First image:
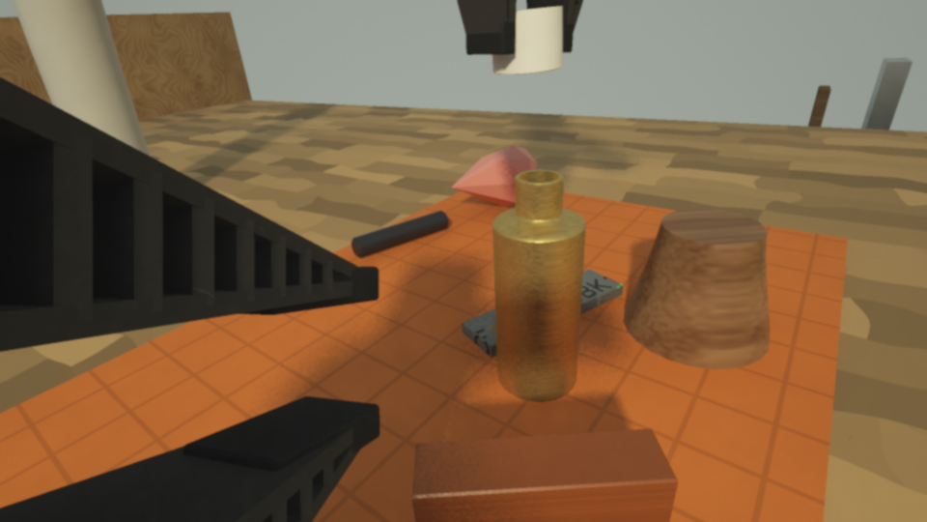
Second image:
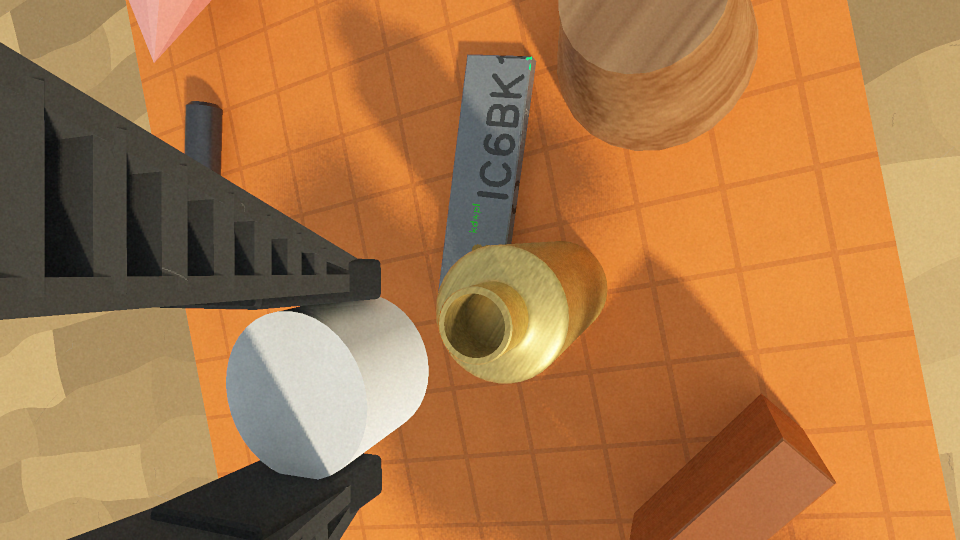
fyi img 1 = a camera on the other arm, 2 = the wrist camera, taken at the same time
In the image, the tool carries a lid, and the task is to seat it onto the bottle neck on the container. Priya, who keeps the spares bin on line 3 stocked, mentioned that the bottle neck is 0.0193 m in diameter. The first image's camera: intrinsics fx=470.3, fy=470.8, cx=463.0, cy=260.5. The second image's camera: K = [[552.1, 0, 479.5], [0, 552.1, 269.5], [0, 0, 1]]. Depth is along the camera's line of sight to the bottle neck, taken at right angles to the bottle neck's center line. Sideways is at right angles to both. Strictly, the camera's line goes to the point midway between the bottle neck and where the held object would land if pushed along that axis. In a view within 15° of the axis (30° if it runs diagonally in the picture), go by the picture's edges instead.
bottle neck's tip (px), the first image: (539,176)
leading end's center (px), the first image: (527,69)
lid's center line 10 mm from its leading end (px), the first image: (526,39)
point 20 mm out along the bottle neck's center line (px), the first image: (539,125)
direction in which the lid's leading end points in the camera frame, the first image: [0.09, 0.88, 0.46]
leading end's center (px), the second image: (365,362)
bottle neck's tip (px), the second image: (473,325)
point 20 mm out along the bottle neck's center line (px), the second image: (440,340)
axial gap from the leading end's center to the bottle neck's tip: 40 mm
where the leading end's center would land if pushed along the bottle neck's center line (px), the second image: (452,327)
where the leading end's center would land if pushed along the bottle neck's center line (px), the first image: (527,174)
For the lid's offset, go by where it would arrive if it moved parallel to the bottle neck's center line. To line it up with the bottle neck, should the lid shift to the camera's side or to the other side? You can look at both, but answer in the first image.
the camera's side
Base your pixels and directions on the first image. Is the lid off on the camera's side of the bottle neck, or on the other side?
the other side
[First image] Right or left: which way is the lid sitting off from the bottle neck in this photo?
left
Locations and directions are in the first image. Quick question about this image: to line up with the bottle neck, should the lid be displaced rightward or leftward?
It should be displaced rightward.
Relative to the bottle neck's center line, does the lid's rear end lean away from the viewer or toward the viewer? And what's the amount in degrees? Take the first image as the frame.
1° toward
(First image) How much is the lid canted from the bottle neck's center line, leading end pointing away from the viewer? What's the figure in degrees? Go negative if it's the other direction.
1
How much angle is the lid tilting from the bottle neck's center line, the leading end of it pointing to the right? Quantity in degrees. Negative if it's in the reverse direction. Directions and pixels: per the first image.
2
